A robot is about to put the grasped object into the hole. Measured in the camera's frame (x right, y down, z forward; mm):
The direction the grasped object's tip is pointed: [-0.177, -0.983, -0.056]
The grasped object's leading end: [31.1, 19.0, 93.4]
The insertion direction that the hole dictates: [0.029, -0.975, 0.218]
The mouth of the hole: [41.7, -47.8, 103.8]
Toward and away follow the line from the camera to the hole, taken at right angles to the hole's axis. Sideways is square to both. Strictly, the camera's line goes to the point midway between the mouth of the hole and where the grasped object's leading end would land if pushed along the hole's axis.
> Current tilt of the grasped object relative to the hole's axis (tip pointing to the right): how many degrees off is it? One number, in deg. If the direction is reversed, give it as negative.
-5

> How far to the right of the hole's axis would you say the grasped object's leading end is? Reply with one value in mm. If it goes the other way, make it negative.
-9.7

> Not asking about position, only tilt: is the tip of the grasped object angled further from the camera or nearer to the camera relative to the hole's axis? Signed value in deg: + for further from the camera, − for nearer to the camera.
-19

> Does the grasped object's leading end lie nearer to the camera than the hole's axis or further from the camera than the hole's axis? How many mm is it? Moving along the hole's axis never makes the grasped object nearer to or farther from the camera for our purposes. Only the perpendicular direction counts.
Further, 1.1 mm
